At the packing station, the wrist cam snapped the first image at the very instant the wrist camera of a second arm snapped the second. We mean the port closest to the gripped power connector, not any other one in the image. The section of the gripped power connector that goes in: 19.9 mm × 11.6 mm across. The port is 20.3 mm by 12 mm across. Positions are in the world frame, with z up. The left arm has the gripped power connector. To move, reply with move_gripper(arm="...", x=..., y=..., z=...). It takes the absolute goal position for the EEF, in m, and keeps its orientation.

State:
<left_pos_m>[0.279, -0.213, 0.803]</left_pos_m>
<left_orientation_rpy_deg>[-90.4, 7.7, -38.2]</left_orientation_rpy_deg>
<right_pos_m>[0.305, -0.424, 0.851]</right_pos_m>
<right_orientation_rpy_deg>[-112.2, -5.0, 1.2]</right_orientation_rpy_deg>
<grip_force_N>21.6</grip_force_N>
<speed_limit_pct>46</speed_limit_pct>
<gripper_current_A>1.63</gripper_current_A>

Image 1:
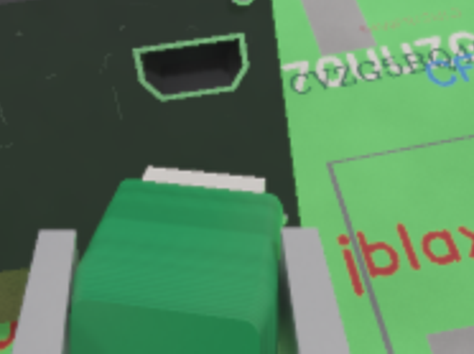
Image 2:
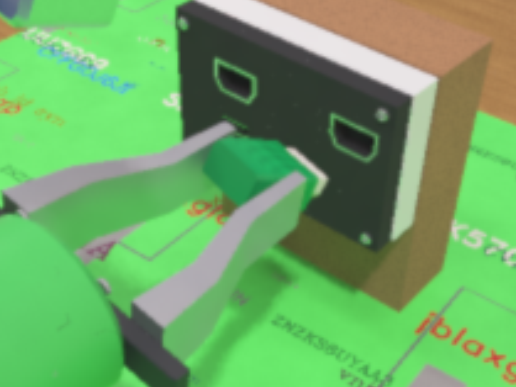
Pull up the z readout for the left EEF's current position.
0.803 m
